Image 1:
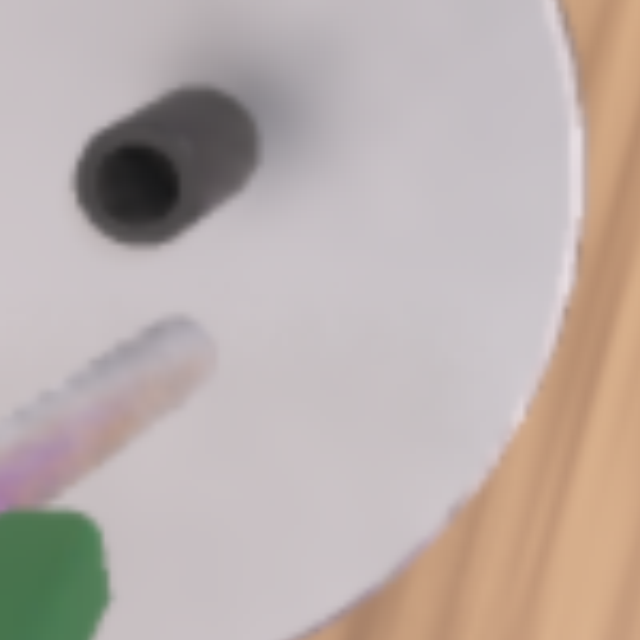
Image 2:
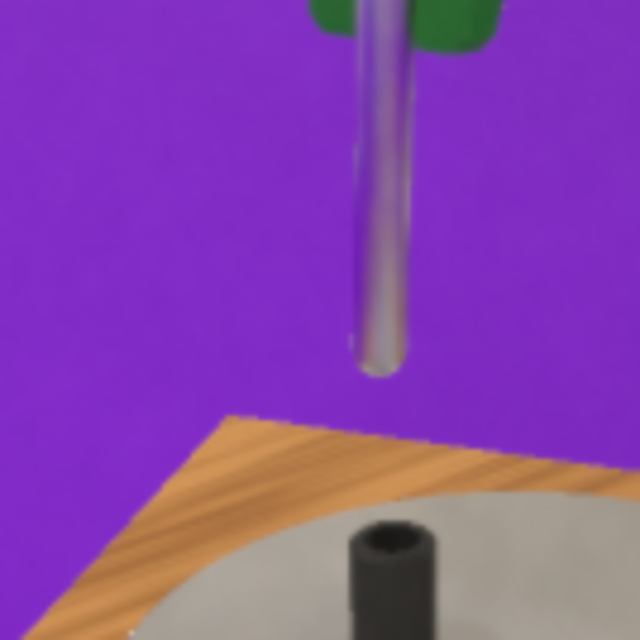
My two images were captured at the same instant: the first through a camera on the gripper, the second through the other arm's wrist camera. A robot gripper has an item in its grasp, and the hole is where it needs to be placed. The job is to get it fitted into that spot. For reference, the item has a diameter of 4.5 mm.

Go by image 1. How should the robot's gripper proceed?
Tilt the item's back end 2.8 degrees right, pivoting on its tip. Move the item 6 mm left and 6 mm up in the image. Then push it straight in.
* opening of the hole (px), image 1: (137,184)
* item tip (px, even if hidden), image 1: (188,349)
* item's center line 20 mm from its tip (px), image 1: (18,465)
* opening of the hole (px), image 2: (392,538)
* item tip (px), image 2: (379,373)
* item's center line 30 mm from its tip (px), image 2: (386,14)
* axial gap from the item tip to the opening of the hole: 11 mm
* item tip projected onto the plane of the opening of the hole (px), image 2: (380,489)
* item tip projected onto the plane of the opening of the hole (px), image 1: (252,295)
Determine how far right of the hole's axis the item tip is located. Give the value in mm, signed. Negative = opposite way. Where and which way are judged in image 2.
-1
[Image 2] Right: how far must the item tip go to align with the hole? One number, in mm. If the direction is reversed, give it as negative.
1
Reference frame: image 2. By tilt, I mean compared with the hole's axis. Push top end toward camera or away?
away
